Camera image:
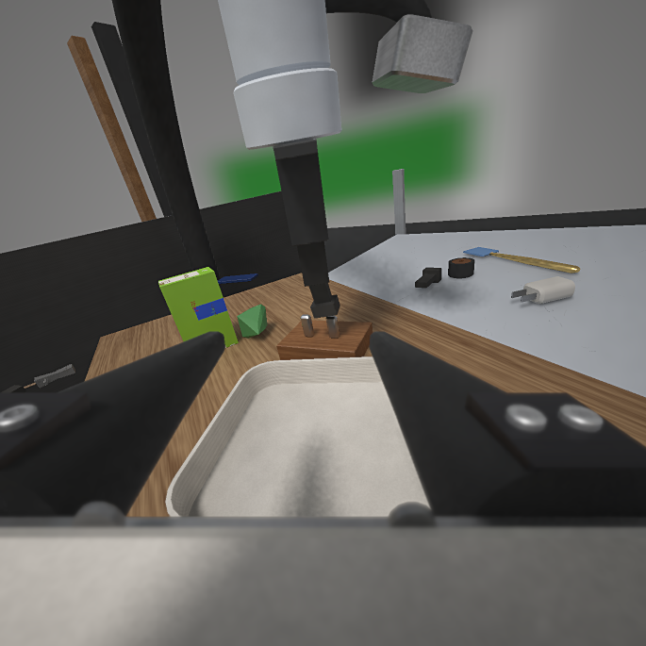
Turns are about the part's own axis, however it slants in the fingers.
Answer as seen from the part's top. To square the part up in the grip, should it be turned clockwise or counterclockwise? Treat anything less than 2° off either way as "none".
Counterclockwise

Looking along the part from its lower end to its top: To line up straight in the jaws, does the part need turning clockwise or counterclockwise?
Clockwise

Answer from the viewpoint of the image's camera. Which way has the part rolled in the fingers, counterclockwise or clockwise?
Clockwise

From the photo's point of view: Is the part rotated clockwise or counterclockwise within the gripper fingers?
Clockwise
